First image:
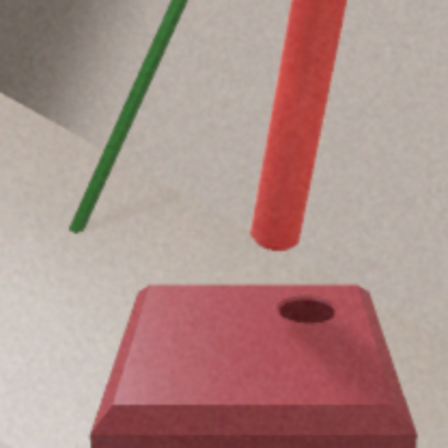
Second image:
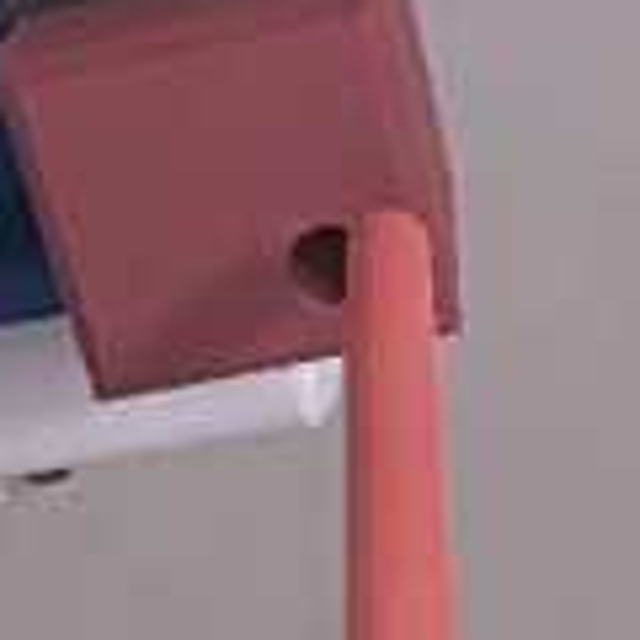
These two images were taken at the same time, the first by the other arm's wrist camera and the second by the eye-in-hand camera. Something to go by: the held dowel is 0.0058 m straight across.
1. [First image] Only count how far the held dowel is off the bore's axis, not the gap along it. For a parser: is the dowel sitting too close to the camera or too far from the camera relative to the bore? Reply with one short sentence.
It is too far from the camera.
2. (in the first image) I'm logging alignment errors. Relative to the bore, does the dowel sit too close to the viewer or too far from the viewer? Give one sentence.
It sits too far from the viewer.
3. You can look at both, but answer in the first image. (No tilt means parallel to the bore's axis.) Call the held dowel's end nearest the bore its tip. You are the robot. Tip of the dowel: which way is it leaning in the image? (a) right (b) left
b
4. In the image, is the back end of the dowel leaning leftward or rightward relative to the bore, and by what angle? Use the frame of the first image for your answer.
Rightward, 10°
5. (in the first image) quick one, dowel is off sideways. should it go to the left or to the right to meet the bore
to the right
